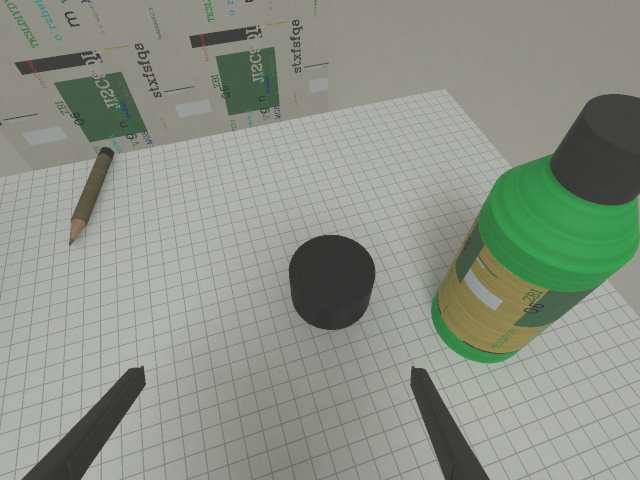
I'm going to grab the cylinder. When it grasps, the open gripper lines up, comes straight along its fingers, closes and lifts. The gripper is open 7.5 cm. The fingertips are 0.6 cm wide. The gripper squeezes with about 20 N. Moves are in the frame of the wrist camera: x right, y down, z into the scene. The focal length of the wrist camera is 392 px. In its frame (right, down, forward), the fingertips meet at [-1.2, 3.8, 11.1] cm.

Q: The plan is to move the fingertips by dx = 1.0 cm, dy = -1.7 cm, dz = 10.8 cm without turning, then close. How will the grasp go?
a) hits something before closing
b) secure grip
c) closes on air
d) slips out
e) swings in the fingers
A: b

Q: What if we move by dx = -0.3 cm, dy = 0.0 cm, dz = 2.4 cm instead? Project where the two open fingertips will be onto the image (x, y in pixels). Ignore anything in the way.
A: [167, 351] and [385, 351]

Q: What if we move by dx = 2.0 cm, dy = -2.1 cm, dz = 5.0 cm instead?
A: [248, 281] and [431, 282]

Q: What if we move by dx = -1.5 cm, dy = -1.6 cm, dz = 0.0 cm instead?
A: [90, 319] and [356, 320]

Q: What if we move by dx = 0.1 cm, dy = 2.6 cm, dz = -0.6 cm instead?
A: [137, 479] and [419, 479]
